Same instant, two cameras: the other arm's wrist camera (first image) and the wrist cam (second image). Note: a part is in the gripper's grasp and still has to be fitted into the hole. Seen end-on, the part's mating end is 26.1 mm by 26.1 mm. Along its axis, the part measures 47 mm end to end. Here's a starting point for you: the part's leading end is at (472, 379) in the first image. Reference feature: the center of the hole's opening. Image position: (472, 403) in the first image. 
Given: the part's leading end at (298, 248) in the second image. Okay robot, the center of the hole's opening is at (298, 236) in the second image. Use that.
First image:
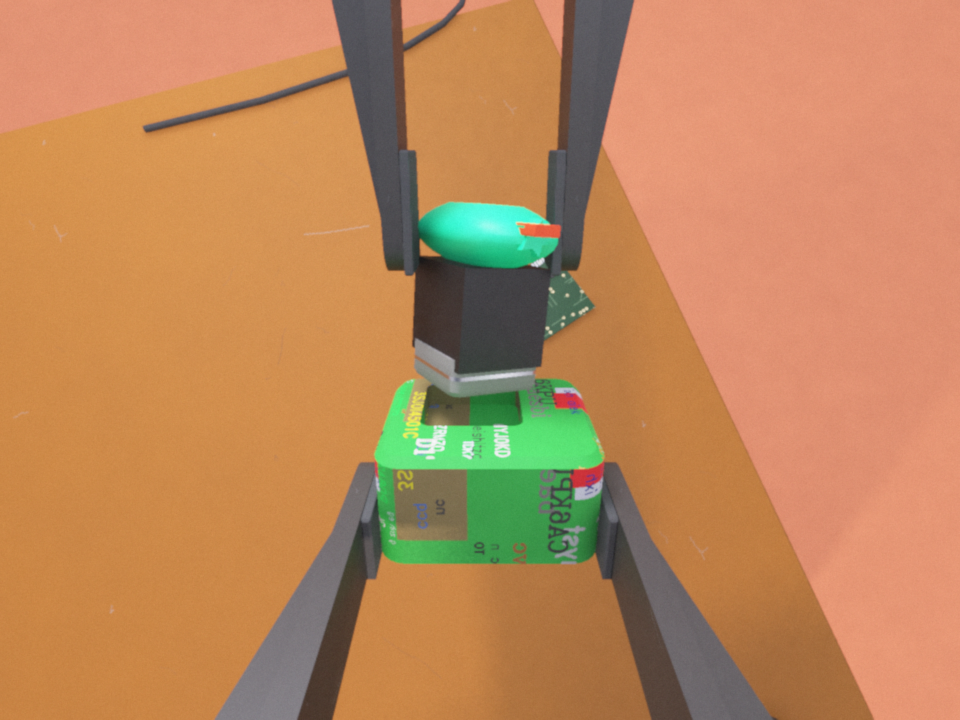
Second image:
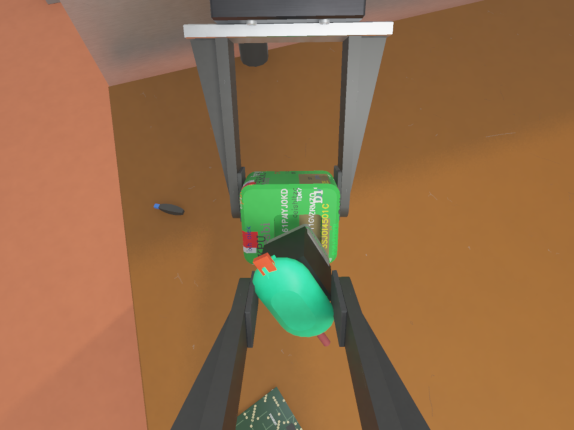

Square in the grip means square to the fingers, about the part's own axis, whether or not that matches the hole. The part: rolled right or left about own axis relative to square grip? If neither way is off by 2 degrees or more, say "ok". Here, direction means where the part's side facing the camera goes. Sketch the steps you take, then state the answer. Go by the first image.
Across its tip, its midline runs from (432, 383) to (509, 375)
Square in the fingers, that would run from (428, 376) to (516, 382)
So it's rolled about 30° right
Answer: Right

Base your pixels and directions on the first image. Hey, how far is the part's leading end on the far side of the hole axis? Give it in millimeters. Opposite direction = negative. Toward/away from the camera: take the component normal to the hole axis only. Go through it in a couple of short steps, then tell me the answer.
The first image: tip at (472, 379), hole at (472, 403)
The second image: tip at (298, 248), hole at (298, 236)
Let g be the gap along the axis, d the offset away from the first image's camera, and s the offset to the right in the first image
s ≈ 0.2 mm
In the first image it looks 6.6 mm out along the axis: 0.9 g + 0.43 d = 6.6
In the second image it looks 6.8 mm out along the axis: 0.45 g + 0.89 d - 0.04 s = 6.8
Solving: g = 4.9 mm, d = 5.2 mm
Answer: 5.2

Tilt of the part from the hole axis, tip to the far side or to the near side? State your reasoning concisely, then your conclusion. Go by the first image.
Tip at (472, 379)
30 mm back along its center line: (480, 271)
If it were straight, that would be at (472, 272)
The difference has a component of 2.4 px to the far side
At about 0.8 px/mm, that's 2.4 / 0.8 = 3.0 mm
Its rear end leans asin(3.0 / 30) = 6° that way, so its tip points to the near side
Answer: Near side

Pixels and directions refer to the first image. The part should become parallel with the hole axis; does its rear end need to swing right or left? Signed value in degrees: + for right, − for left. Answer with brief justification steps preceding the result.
Tip at (472, 379)
30 mm back along its center line: (480, 271)
If it were straight, that would be at (472, 272)
The difference has a component of 8.4 px right
At about 3.82 px/mm, that's 8.4 / 3.82 = 2.2 mm
Its rear end leans asin(2.2 / 30) = 4° that way, so its tip points left
Answer: -4

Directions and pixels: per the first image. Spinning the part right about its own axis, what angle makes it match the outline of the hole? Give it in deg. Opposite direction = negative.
-30

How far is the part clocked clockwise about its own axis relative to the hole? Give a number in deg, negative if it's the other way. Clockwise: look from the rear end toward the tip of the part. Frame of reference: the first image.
-30
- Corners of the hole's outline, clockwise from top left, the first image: (427, 384), (517, 384), (524, 425), (418, 425)
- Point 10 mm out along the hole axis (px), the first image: (471, 369)
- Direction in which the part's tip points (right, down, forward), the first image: [-0.07, 0.96, 0.26]
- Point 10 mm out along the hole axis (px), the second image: (298, 244)
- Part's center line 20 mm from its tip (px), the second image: (296, 271)
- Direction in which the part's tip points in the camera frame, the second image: [0.07, -0.48, 0.88]
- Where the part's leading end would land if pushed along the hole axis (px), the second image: (297, 244)
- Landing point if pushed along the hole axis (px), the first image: (472, 395)

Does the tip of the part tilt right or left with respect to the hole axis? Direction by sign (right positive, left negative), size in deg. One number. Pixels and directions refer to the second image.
4

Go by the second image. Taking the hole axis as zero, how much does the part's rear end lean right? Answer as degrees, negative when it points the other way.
-4
